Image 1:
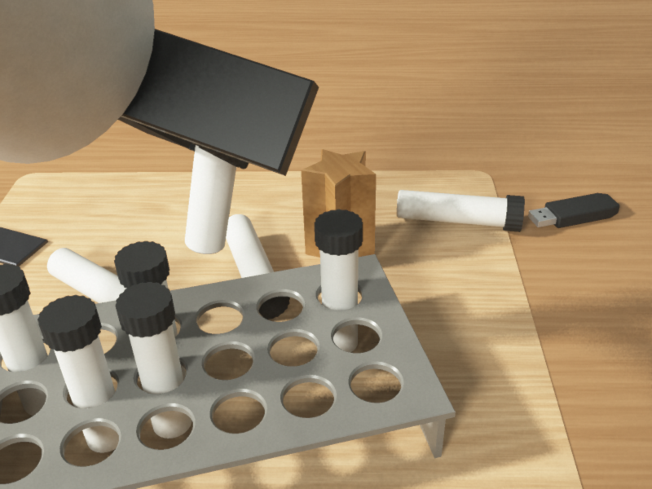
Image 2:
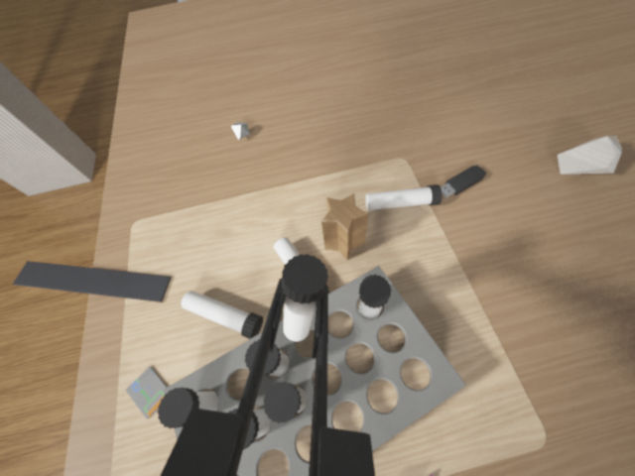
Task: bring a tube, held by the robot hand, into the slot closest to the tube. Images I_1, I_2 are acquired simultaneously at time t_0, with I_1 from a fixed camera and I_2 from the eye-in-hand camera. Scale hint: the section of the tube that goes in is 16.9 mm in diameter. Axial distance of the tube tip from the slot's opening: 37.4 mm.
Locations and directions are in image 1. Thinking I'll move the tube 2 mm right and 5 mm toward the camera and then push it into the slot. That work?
No. Swing the tube's upper end 13.5° left and 2.2° toward the camera, pivoting on its lower end. Then make that move, and slide it straight in.
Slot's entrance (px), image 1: [219, 316]
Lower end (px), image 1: [204, 244]
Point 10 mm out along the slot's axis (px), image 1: [217, 299]
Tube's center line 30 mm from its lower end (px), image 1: [212, 182]
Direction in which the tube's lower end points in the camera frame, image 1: [-0.20, 0.83, 0.52]
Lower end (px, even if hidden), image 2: [296, 328]
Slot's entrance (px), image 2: [308, 342]
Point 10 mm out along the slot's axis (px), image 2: [306, 340]
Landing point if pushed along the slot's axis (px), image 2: [303, 337]
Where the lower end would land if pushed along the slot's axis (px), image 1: [215, 310]
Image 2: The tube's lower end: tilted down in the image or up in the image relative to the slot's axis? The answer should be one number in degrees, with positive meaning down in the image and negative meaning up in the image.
+8.2
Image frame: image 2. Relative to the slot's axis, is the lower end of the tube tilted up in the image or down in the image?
Down
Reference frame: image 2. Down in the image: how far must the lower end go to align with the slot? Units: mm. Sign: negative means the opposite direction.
+4
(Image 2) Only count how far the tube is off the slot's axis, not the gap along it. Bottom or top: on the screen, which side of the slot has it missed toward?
top
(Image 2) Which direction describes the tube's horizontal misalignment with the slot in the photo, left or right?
Left
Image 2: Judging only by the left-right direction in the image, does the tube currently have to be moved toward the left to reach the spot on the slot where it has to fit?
No
